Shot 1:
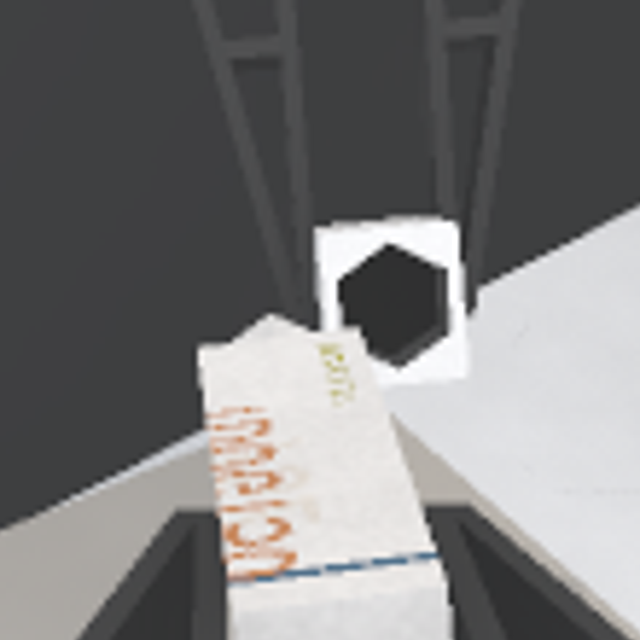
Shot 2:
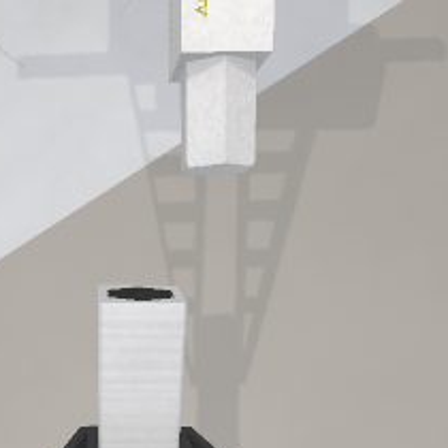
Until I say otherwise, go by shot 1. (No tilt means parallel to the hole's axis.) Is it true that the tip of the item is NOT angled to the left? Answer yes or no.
no

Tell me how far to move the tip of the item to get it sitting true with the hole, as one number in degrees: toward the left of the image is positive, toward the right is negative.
-3°

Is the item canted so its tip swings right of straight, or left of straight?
Left

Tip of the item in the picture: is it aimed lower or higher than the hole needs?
higher

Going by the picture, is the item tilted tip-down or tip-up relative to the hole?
tip-up

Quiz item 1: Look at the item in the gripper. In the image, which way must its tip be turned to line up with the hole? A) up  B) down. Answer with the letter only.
B

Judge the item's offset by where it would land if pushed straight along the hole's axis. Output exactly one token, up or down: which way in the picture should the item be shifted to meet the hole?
up

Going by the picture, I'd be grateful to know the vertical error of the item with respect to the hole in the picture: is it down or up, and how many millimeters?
Down, 4.7 mm

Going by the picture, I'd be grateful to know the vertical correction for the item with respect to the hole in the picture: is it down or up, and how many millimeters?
Up, 4.7 mm

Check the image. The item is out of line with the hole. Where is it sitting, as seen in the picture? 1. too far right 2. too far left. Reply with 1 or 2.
2

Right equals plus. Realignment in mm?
10.0 mm
